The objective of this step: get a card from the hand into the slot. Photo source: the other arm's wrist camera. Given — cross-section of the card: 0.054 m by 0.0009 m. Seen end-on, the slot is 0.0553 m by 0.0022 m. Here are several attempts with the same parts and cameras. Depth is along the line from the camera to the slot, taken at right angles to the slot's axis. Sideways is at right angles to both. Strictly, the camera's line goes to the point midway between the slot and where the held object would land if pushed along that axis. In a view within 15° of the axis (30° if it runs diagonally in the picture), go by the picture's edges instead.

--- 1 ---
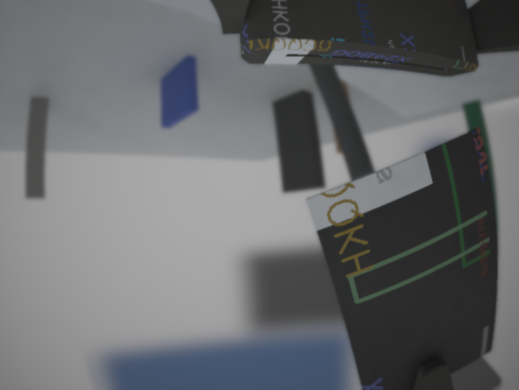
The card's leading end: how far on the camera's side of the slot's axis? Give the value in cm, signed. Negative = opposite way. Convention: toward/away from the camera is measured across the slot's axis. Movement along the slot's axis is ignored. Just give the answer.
+0.58
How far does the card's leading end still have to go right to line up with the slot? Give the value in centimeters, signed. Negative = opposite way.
-0.40
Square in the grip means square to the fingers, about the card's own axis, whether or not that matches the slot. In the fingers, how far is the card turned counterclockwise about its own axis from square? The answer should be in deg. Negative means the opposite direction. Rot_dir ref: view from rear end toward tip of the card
0
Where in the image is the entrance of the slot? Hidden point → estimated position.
(382, 61)
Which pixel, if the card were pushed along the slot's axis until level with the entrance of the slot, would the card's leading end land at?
(396, 54)

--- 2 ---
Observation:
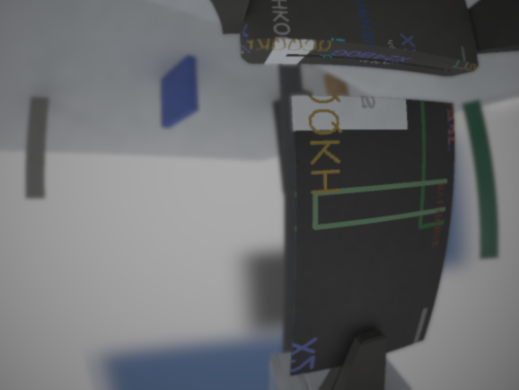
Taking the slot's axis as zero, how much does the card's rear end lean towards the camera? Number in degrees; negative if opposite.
0
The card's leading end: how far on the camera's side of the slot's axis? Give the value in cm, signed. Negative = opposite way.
0.00
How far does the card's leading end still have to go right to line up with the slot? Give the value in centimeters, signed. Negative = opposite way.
0.00
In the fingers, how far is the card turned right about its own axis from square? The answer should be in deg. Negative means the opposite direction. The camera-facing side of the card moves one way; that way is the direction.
0
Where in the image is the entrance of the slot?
(382, 61)
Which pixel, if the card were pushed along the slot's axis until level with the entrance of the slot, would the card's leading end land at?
(382, 61)

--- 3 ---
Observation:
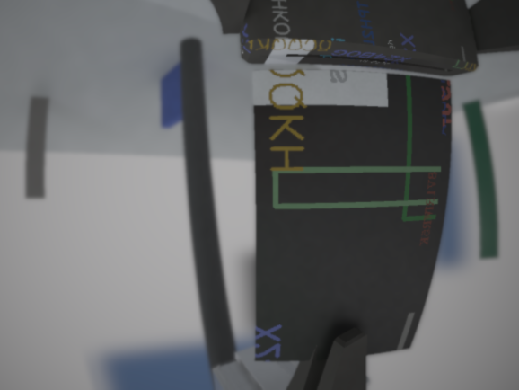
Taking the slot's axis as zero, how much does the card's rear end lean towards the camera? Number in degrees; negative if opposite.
-1
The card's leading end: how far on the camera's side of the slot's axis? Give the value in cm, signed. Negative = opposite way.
+0.89
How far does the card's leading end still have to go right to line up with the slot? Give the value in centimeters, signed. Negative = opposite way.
+0.58
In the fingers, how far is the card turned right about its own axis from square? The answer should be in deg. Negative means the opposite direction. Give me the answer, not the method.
-31
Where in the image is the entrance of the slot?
(382, 61)
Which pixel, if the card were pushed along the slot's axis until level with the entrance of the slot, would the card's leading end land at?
(360, 53)

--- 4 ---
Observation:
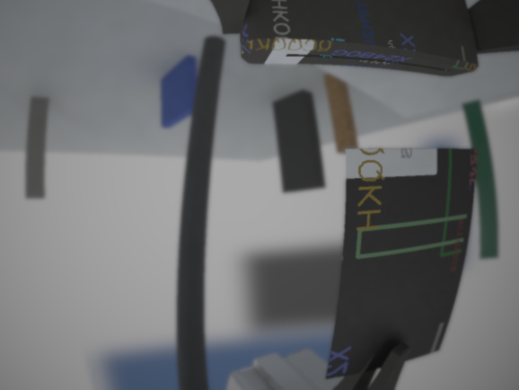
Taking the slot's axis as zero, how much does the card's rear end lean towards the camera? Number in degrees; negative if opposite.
+1
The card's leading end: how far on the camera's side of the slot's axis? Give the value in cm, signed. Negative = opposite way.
-1.58
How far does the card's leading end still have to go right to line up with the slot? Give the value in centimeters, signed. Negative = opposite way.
-1.01
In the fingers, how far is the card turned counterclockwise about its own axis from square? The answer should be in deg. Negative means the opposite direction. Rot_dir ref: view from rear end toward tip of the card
+30
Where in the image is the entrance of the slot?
(382, 61)
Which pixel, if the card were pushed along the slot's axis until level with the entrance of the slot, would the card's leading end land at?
(416, 71)
